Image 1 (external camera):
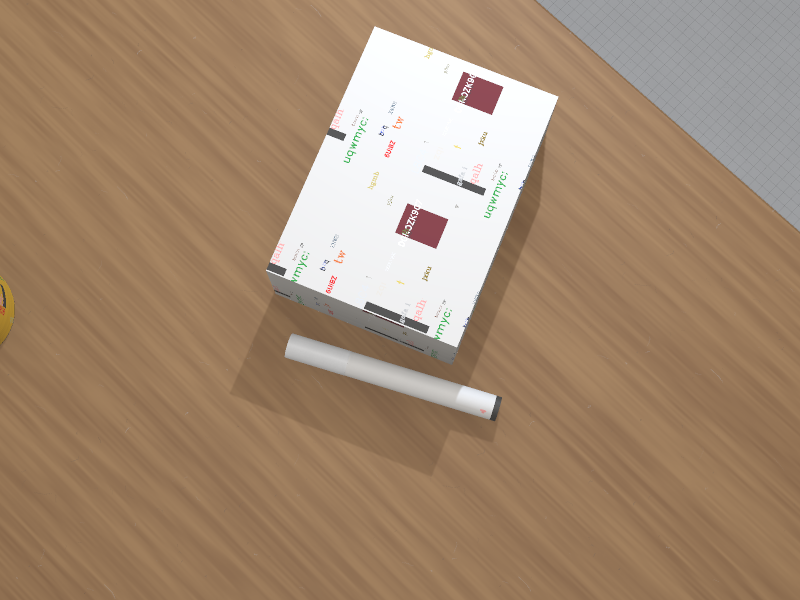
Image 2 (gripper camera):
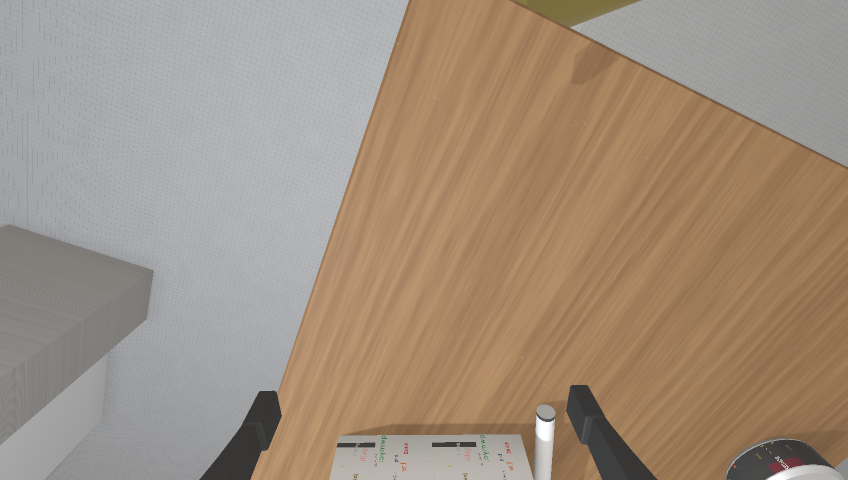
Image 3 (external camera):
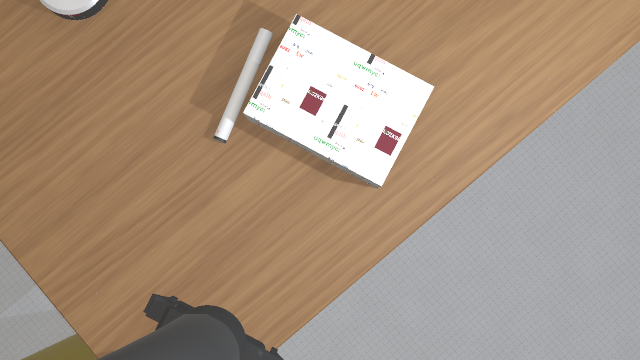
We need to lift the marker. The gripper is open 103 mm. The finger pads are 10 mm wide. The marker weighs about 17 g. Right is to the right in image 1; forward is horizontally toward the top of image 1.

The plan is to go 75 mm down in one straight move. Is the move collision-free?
Yes.
